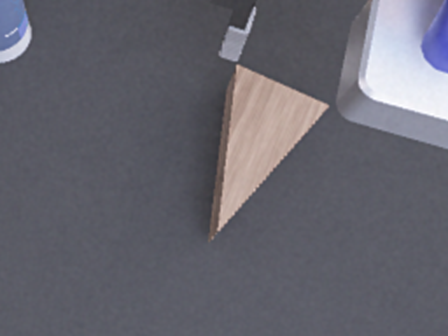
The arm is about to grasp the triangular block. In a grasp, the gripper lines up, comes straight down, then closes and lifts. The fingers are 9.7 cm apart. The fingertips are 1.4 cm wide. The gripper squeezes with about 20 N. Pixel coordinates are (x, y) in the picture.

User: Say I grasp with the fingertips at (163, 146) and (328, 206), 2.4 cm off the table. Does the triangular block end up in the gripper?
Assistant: Yes.
